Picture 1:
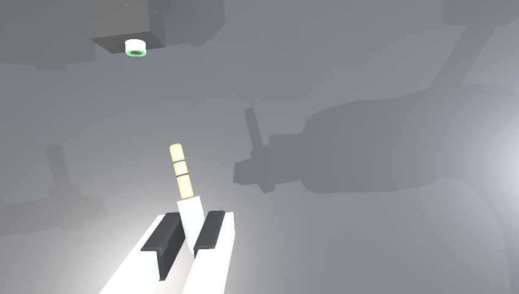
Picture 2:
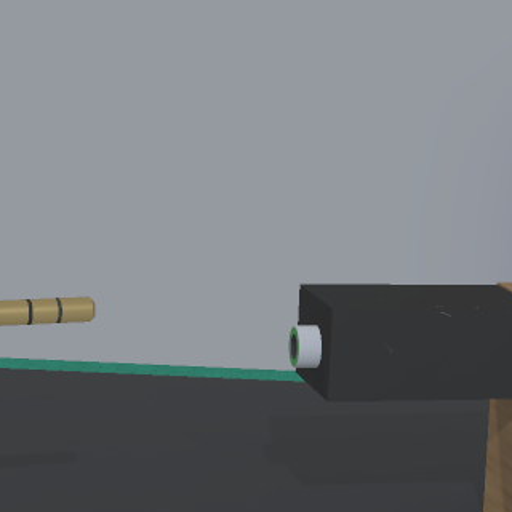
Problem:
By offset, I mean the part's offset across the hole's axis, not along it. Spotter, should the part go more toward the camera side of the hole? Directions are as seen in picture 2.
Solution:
No
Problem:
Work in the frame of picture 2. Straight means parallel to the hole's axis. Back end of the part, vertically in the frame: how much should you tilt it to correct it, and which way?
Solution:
2°, up
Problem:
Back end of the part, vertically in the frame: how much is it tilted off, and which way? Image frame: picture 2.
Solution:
2°, down
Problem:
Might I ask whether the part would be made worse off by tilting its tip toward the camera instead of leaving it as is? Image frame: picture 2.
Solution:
No
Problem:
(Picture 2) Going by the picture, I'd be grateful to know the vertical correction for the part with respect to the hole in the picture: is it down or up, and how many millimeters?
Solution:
Down, 10.1 mm
